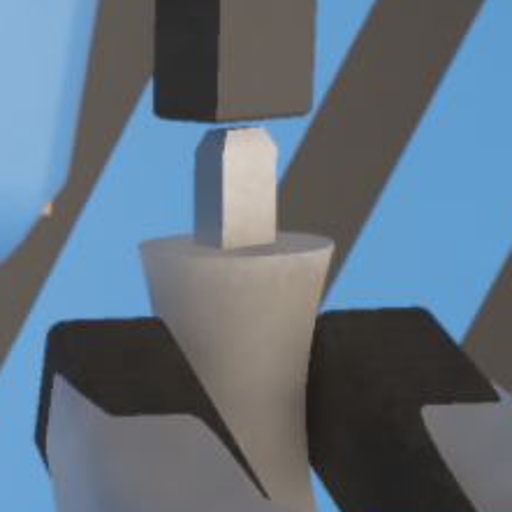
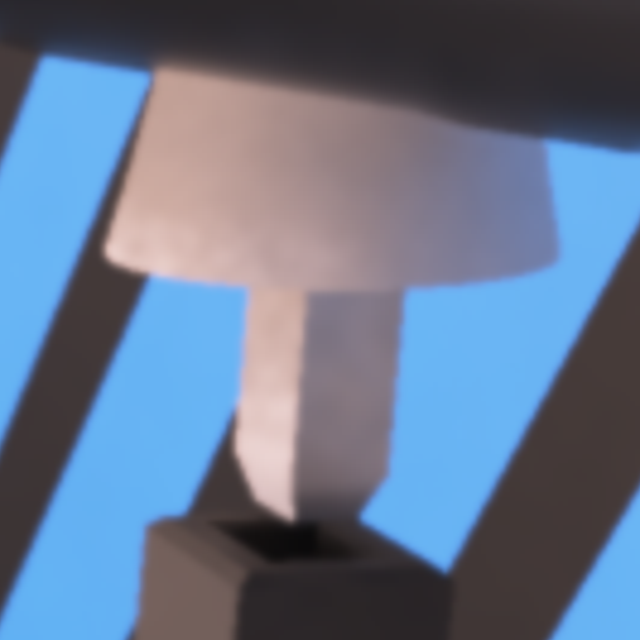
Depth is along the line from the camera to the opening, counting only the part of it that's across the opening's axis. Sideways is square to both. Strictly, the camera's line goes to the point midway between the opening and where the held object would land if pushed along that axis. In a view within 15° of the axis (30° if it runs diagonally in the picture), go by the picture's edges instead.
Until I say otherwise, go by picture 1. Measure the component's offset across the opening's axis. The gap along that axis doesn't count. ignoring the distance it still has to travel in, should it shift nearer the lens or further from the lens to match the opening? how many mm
nearer the lens, 1 mm
